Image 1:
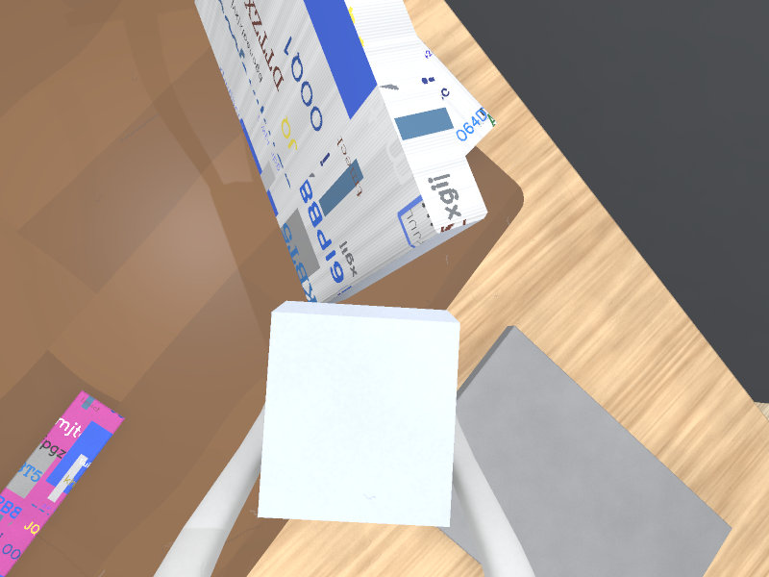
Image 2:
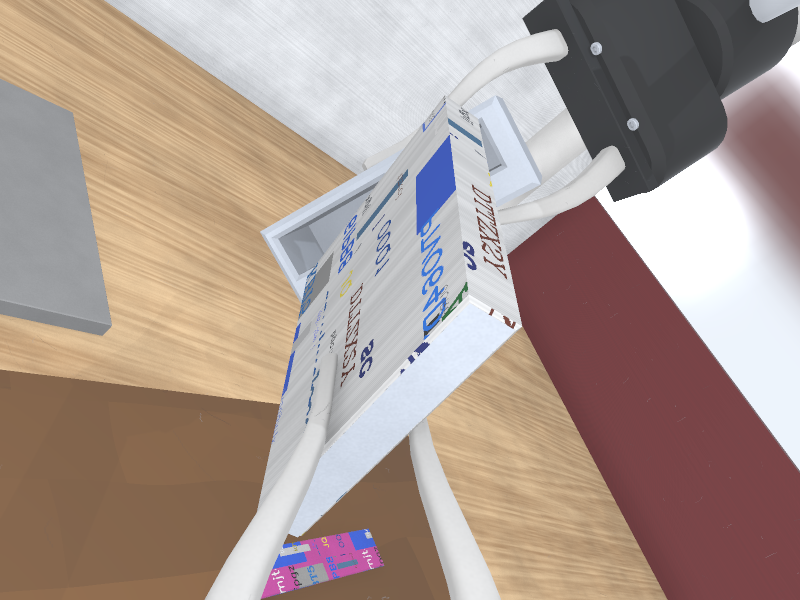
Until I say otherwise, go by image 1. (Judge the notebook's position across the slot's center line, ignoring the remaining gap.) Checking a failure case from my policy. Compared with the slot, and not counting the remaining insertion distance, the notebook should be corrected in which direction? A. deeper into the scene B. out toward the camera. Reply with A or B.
A

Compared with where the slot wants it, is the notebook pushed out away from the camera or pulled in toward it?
Pulled in

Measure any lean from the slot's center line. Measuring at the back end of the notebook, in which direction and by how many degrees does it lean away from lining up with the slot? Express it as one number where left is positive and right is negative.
+24°
